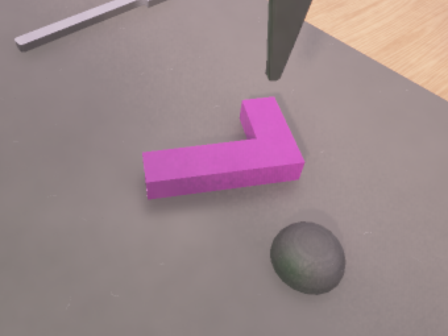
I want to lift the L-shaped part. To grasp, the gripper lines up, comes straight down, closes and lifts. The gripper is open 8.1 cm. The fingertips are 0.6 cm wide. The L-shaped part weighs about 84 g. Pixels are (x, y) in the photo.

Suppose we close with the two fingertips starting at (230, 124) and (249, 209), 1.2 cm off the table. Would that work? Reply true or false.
true
